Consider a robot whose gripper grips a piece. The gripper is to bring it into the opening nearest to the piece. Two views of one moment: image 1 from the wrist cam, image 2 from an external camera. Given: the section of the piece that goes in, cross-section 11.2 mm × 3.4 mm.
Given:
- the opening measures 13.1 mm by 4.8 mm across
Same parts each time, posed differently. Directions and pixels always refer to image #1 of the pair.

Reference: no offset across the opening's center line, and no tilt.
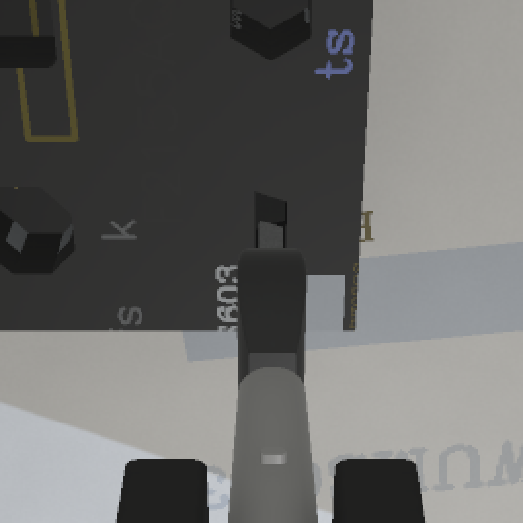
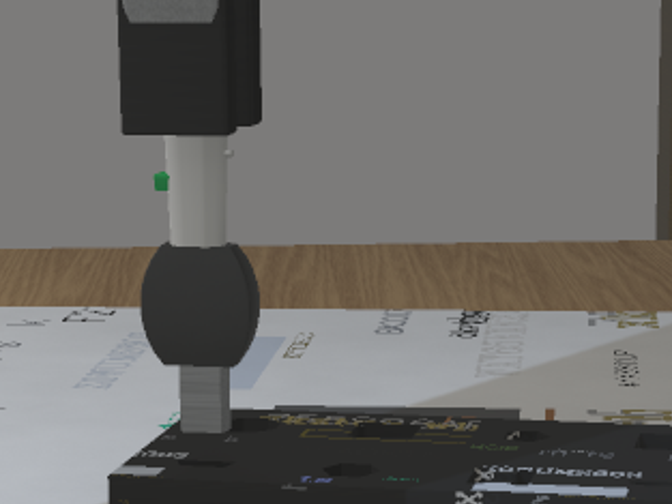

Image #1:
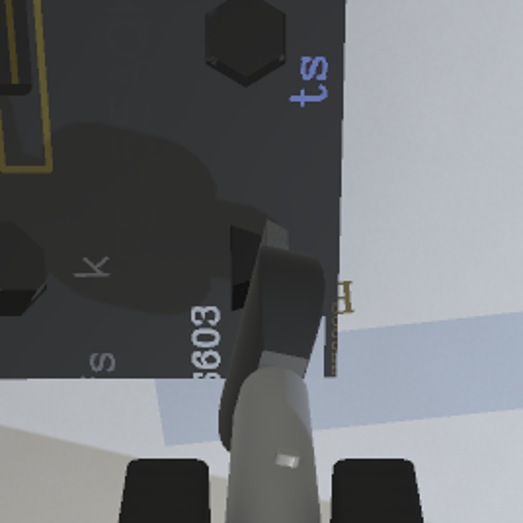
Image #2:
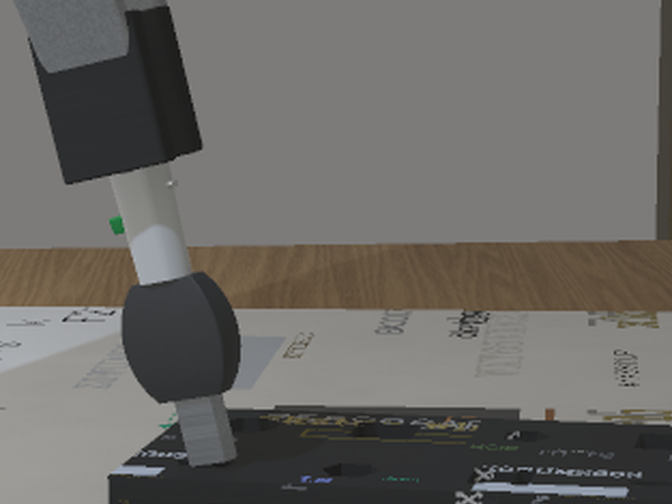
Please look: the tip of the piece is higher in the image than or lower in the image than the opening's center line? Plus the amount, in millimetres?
2.6 mm higher
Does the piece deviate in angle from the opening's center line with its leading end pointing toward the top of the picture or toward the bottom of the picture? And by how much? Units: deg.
13° up
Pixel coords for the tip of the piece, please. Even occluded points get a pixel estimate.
(269, 253)
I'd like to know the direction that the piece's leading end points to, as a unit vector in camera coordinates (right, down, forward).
[0.00, -0.60, 0.80]

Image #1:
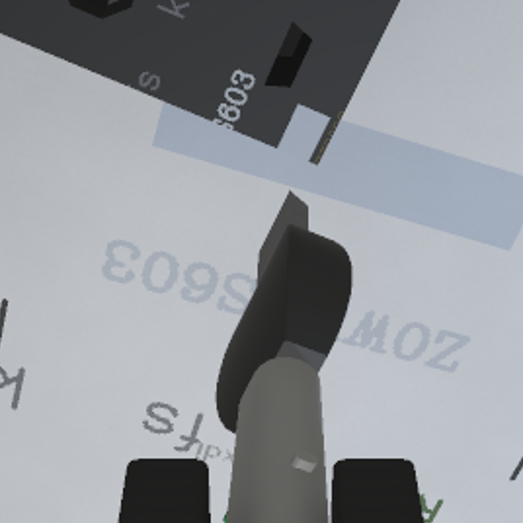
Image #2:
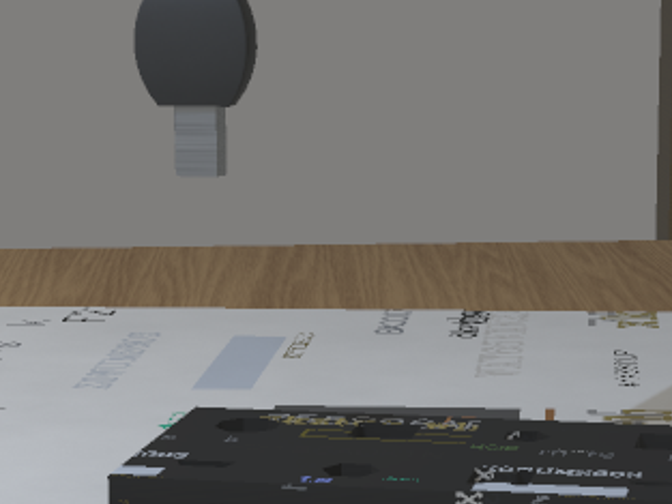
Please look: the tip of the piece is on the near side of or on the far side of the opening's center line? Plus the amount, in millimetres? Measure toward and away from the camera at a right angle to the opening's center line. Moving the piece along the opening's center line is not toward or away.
0.4 mm to the near side
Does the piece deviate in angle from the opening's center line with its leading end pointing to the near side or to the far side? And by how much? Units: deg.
0°
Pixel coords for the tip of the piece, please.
(284, 224)
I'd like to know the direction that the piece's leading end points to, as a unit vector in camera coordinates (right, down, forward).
[0.03, -0.66, 0.75]

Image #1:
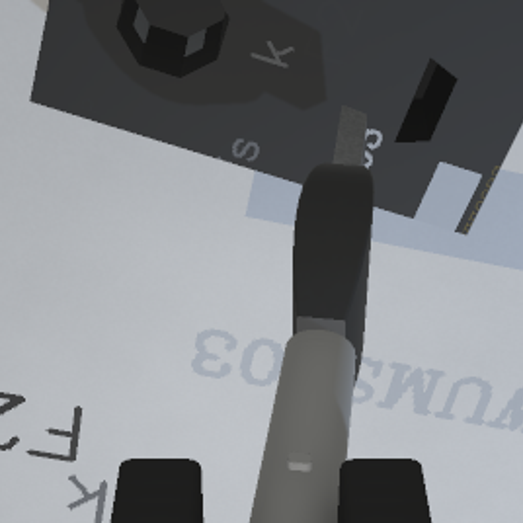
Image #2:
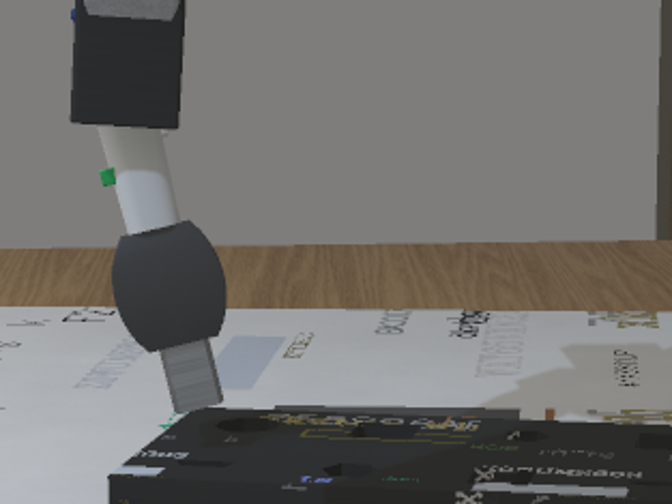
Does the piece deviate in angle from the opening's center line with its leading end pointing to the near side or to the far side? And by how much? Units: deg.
11° to the near side
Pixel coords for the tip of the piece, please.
(353, 139)
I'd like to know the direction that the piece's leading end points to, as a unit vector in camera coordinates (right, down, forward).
[0.14, -0.80, 0.58]
